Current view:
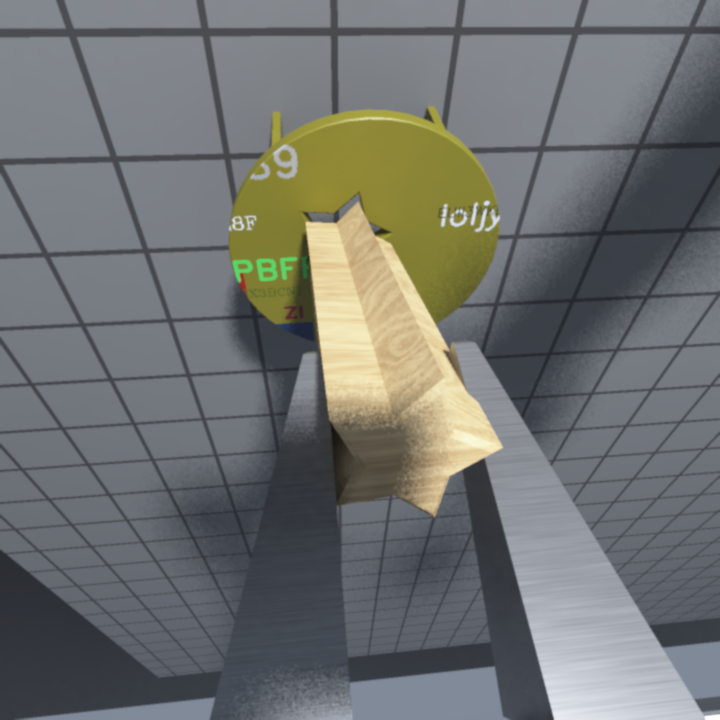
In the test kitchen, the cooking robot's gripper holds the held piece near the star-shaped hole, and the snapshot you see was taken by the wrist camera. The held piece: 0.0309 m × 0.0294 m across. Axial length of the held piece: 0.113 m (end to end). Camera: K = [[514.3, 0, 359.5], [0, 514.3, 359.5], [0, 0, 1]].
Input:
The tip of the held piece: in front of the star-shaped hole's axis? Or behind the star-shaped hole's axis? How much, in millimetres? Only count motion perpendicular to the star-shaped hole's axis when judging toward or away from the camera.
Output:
0 mm

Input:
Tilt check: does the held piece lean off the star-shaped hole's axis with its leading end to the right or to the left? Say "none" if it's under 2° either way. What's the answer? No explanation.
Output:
left

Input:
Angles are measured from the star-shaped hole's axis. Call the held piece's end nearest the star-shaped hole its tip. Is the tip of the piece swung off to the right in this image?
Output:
No.

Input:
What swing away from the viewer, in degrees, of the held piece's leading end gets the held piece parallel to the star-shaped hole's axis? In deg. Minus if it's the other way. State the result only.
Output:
-17

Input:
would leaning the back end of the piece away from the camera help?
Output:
yes

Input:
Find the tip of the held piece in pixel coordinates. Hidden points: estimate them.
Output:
(344, 245)

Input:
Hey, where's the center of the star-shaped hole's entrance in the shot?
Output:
(343, 236)

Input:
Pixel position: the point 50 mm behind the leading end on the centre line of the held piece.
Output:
(363, 304)

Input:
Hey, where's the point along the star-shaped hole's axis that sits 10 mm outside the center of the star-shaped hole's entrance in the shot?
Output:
(345, 252)

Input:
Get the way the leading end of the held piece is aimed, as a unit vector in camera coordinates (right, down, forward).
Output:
[-0.12, -0.51, 0.85]

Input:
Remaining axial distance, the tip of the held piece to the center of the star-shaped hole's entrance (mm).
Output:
6 mm

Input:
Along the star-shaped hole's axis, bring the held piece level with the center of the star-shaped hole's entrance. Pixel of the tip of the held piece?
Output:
(343, 236)

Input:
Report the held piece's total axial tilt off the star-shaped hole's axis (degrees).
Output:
17°

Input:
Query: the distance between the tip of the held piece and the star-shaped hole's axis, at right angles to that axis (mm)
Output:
0 mm
